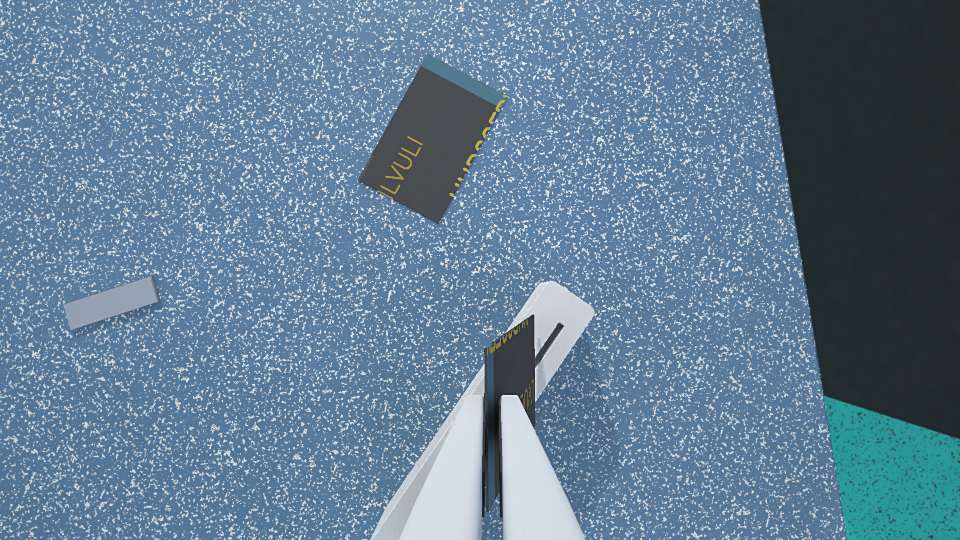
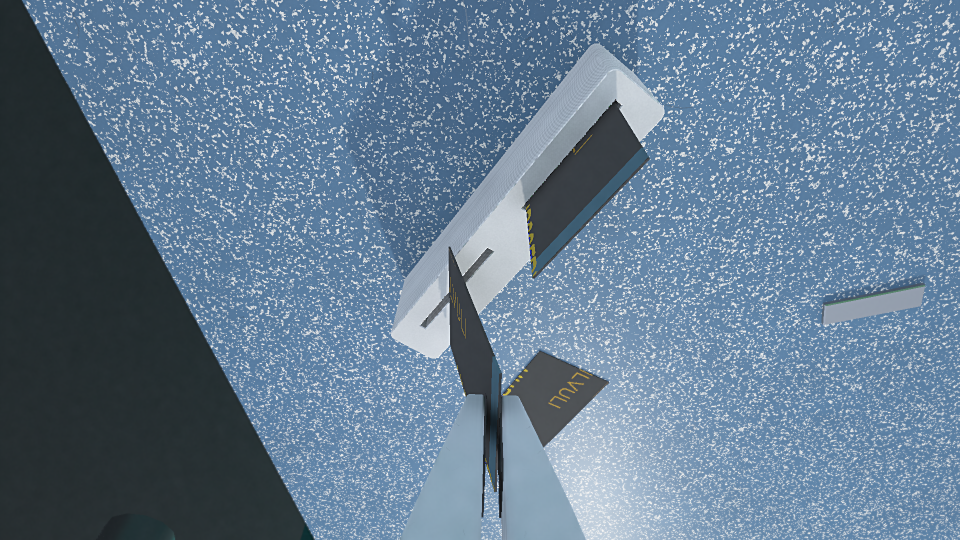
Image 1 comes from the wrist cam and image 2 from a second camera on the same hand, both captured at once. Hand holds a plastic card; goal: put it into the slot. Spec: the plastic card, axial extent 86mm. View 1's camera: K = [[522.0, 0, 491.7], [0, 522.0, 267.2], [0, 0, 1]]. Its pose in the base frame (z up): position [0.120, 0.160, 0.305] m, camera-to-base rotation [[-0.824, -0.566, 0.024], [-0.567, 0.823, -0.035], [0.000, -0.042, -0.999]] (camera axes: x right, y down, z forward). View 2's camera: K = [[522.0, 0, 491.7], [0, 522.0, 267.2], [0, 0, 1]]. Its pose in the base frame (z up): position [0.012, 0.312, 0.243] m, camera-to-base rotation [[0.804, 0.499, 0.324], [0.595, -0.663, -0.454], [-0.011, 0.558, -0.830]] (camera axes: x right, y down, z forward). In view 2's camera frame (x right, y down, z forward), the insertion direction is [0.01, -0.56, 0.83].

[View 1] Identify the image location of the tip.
(534, 369)

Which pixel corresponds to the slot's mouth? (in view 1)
(529, 371)

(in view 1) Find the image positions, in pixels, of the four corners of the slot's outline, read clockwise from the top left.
(559, 322), (564, 326), (499, 421), (494, 417)

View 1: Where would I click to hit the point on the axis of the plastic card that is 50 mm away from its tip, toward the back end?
(511, 399)

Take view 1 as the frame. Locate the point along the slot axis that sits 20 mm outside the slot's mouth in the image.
(532, 378)

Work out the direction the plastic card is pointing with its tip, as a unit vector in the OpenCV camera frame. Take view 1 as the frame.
[0.26, -0.04, 0.97]

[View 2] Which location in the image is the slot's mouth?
(454, 290)

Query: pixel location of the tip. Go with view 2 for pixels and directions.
(450, 298)

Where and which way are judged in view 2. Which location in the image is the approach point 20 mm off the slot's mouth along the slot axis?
(451, 317)

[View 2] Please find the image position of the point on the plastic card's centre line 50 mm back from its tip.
(473, 367)

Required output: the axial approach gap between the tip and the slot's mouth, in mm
4.0 mm

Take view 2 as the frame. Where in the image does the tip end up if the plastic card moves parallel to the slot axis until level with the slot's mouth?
(450, 293)

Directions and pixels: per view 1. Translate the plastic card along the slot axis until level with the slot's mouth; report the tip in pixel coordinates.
(533, 368)

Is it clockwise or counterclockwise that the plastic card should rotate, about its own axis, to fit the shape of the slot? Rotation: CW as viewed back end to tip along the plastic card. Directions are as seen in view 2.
Clockwise

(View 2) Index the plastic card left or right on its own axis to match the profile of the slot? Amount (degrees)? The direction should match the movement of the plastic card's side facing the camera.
Right, 35°

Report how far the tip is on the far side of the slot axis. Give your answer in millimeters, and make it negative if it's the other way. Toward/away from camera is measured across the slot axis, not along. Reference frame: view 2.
1.7

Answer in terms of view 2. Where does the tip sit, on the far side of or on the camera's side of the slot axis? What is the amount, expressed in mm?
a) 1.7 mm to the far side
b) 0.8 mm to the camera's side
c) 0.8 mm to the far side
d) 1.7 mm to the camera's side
a

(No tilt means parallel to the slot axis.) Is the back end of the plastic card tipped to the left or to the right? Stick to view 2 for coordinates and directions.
right

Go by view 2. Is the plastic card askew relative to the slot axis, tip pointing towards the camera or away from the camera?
Away

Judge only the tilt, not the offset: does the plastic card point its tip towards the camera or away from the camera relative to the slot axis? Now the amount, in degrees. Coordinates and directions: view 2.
Away, 6°

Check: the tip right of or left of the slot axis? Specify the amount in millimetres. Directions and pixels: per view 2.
Left, 1.7 mm

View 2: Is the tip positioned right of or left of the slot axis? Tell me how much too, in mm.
Left, 1.7 mm
